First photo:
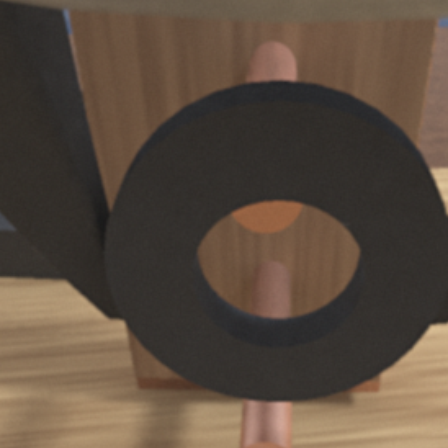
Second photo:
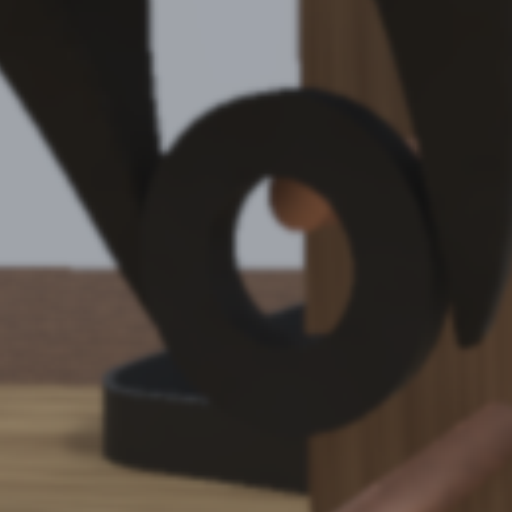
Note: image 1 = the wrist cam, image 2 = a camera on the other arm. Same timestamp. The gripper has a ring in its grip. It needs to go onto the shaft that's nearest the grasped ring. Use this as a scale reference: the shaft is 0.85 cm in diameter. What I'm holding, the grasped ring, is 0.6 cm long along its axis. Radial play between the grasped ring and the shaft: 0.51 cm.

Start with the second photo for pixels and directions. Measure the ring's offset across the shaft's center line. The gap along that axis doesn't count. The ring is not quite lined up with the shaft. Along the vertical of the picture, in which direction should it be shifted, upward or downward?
Upward
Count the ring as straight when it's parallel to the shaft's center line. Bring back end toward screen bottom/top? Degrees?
Toward screen top, 4°
